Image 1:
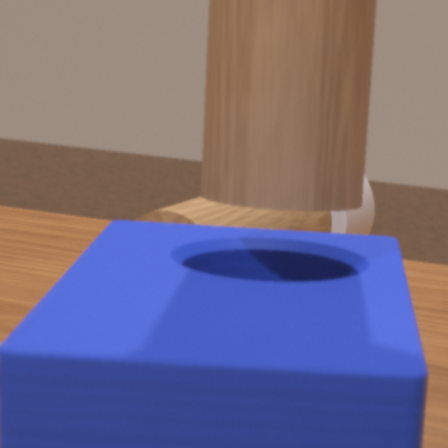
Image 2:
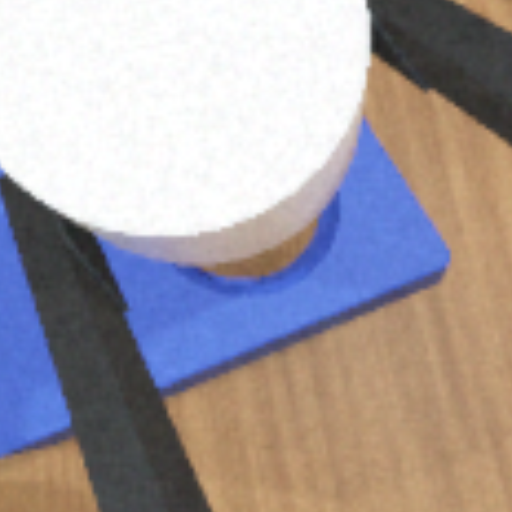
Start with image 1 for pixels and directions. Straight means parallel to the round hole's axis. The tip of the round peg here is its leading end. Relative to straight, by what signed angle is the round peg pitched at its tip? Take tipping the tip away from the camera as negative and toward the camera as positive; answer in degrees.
+3°

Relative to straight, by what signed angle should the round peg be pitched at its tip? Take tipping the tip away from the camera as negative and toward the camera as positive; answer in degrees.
-3°

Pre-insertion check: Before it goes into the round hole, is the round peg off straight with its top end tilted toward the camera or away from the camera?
Its top end is tilted 3° away from the camera.

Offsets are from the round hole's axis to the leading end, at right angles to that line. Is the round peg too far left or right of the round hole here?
right

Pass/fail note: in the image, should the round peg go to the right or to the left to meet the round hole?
To the left

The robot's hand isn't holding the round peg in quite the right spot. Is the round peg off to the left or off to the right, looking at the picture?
It's off to the right.
